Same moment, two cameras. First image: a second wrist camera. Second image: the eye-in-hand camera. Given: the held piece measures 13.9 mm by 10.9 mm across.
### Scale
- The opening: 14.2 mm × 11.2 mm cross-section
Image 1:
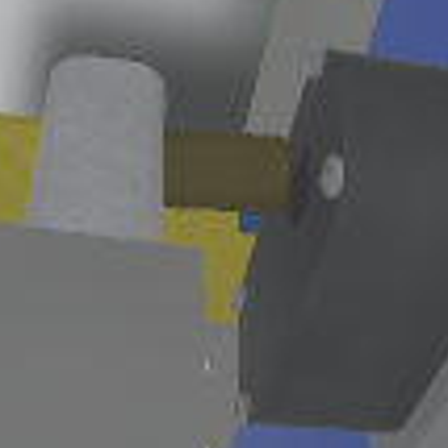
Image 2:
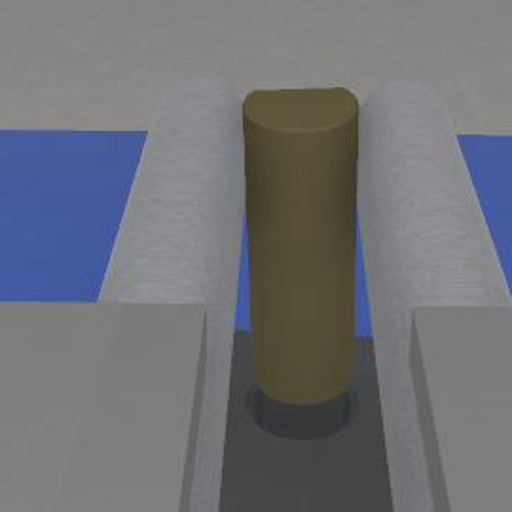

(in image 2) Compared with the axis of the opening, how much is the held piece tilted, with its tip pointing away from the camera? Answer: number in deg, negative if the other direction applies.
+5
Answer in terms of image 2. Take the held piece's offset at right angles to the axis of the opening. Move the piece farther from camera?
No
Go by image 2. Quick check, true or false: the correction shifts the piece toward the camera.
True
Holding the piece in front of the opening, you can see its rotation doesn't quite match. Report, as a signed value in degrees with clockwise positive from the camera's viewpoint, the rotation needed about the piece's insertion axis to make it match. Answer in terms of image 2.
+7 degrees
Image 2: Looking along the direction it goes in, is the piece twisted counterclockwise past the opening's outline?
Yes.
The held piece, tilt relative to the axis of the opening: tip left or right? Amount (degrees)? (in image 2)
right, 1°
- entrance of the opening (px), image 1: (298, 186)
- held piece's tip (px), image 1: (280, 174)
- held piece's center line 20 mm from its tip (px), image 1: (168, 168)
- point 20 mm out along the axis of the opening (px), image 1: (186, 172)
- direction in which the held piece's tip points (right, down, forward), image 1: [0.99, 0.06, 0.16]
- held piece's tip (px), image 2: (303, 371)
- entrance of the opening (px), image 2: (301, 402)
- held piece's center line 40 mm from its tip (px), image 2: (300, 114)
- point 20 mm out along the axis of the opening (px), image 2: (304, 276)
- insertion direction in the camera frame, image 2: [-0.01, 0.91, 0.41]
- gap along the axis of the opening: 3 mm
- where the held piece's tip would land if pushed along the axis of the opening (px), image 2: (302, 390)
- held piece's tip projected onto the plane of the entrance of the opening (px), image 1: (297, 176)
